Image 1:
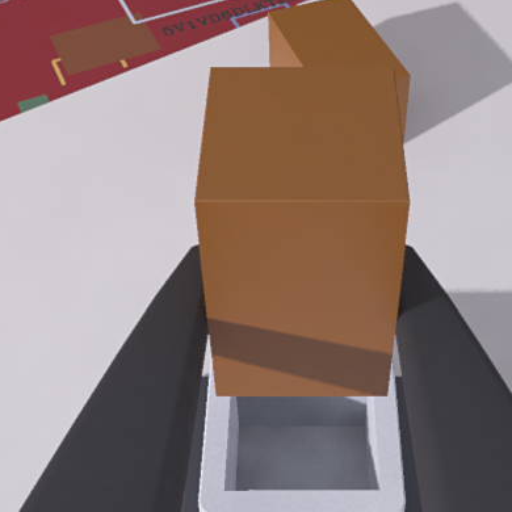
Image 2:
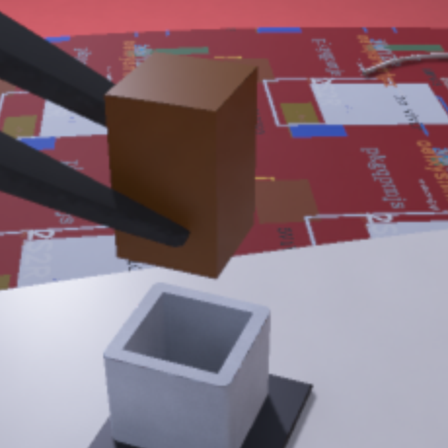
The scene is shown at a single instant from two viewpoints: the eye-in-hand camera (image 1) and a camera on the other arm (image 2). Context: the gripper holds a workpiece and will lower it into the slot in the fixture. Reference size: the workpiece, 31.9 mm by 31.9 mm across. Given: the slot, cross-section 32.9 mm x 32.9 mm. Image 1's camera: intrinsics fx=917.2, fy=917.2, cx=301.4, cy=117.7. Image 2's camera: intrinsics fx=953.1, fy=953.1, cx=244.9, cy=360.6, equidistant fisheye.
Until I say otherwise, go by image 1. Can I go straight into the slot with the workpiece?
Yes. It's lined up and straight, so guide it straight in.
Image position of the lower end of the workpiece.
(301, 325)
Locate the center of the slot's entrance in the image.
(302, 419)
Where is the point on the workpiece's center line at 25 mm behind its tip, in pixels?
(301, 243)
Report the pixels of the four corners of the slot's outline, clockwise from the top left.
(232, 356), (371, 356), (380, 490), (224, 490)
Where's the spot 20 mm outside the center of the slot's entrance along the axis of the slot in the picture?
(301, 369)
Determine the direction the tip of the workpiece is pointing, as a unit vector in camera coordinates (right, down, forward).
[0.00, 0.75, 0.67]
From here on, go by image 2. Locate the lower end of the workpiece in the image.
(187, 240)
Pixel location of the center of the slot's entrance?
(189, 330)
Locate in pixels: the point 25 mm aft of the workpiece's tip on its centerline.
(185, 168)
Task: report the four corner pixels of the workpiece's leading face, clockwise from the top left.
(160, 205), (254, 224), (217, 280), (116, 258)
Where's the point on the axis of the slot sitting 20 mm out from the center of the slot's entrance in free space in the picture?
(187, 280)
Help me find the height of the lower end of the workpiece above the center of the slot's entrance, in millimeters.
35
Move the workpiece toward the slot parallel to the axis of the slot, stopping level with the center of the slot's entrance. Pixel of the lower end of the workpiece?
(189, 330)
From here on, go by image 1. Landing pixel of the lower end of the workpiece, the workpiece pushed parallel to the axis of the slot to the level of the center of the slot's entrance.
(301, 419)
